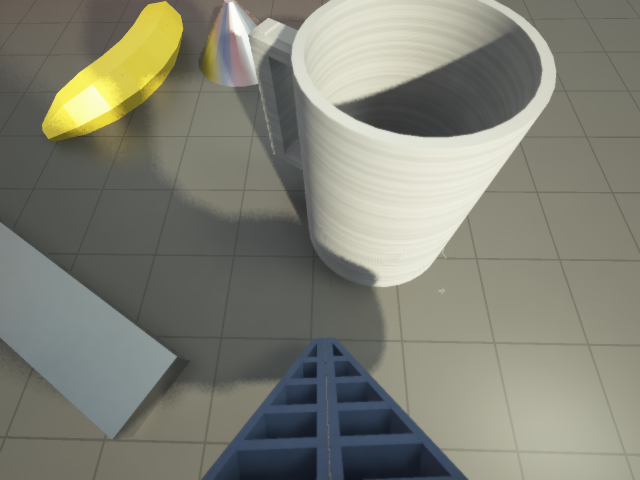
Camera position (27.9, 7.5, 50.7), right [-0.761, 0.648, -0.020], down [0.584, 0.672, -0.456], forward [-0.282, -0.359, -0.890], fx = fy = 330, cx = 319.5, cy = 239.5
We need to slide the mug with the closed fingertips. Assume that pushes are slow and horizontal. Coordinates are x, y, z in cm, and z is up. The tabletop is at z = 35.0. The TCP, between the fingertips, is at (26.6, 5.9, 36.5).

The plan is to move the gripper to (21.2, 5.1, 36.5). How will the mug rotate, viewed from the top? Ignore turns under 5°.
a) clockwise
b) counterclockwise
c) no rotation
b

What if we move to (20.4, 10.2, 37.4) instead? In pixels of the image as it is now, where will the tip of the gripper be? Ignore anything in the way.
(516, 327)

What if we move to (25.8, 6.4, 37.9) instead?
(351, 343)
